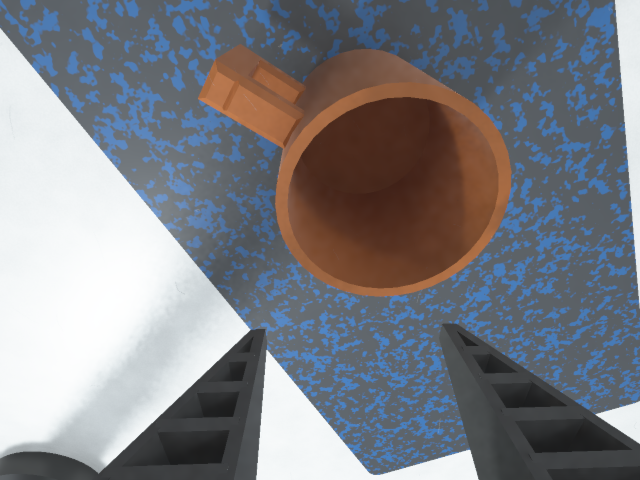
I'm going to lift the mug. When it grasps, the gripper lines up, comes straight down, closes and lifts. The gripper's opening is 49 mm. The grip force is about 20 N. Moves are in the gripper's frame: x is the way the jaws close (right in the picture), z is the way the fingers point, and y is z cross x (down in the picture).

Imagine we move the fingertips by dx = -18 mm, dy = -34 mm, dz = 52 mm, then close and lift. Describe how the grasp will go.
It's held firmly, and lifts cleanly.

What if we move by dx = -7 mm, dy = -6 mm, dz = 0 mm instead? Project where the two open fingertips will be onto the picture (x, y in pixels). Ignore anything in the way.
(237, 320) and (417, 315)

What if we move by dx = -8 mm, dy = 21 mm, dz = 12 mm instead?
(252, 355) and (397, 351)
